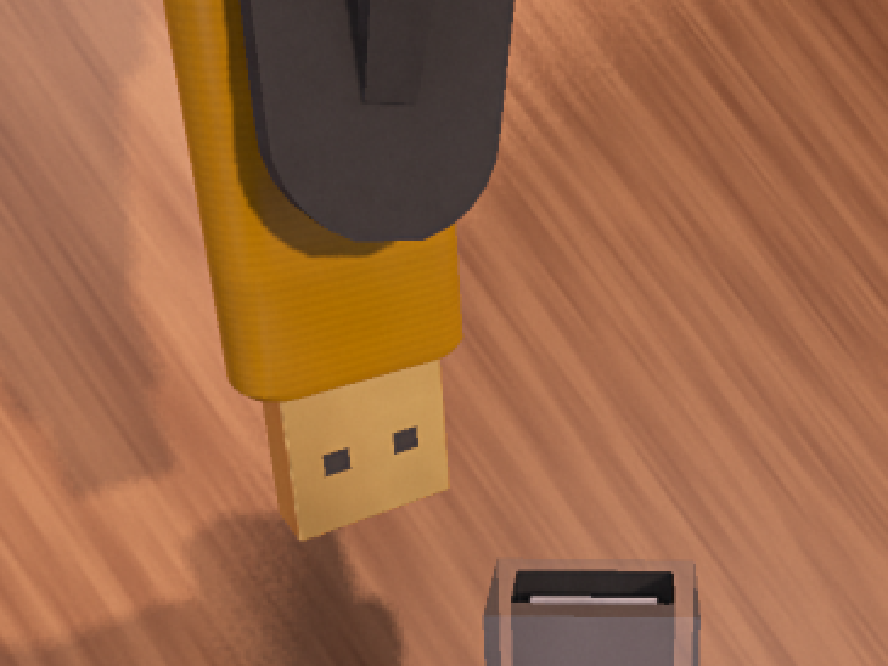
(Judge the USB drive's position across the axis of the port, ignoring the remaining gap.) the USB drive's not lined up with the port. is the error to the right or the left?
to the left
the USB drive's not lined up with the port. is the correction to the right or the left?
to the right
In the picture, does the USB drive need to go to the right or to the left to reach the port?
It needs to go to the right.
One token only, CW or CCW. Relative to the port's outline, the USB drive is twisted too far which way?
CCW
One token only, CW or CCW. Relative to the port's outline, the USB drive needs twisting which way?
CW
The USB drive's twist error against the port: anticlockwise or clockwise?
The twist error is anticlockwise.
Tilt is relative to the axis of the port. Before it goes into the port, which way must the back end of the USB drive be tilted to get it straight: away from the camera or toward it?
The back end must be tilted 7.7° away from the camera.
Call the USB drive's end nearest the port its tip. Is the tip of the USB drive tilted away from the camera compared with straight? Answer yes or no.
yes
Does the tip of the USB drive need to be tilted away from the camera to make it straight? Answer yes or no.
no
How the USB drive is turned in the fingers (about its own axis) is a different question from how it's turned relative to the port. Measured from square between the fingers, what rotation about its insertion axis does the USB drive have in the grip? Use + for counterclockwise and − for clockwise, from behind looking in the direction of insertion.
8.9°
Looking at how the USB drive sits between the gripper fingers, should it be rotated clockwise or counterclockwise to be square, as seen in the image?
Clockwise
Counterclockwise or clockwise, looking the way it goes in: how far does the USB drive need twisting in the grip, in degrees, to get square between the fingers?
clockwise, 8.9 degrees
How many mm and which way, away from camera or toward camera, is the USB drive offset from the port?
4 mm away from the camera.
